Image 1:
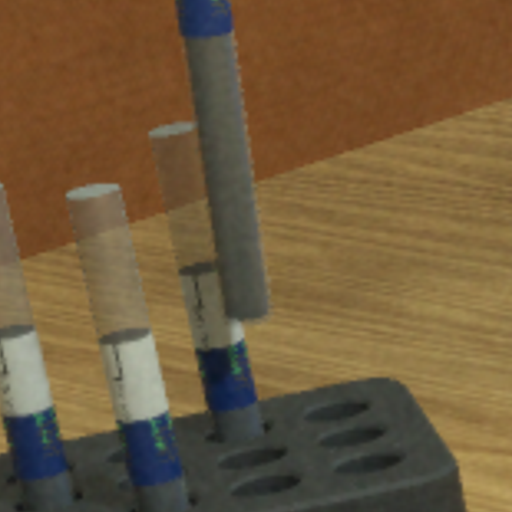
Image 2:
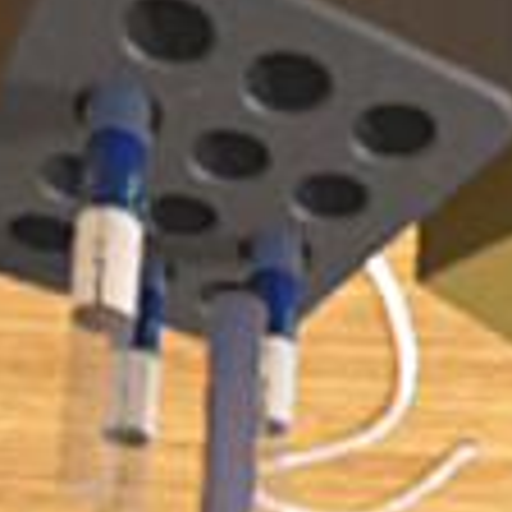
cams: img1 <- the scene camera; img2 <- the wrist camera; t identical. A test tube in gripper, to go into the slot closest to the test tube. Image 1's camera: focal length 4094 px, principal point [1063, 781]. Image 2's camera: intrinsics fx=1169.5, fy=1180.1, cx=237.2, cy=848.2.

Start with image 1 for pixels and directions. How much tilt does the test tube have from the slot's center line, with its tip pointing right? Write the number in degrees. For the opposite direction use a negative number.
-4

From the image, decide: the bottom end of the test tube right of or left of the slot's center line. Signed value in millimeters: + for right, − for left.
4

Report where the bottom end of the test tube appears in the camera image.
[247, 320]

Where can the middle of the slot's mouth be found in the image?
[251, 456]

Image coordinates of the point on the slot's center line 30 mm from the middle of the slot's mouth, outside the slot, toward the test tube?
[213, 275]

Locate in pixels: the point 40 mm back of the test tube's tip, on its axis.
[212, 69]

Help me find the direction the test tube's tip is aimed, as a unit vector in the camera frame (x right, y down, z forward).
[0.06, 0.92, 0.38]

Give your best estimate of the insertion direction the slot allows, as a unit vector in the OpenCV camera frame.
[0.12, 0.91, 0.39]

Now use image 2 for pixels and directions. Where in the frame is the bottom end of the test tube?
[236, 306]

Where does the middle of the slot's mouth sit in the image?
[228, 159]

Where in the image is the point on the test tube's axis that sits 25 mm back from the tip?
[228, 487]

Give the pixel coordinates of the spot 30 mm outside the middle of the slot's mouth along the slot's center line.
[212, 373]

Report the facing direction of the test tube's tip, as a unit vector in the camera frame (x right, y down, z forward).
[0.04, -0.99, 0.12]

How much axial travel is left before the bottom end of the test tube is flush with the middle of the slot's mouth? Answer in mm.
22 mm

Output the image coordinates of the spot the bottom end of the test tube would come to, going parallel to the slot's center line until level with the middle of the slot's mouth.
[248, 146]

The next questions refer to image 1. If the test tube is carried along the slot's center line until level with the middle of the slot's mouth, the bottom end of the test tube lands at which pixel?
[275, 453]
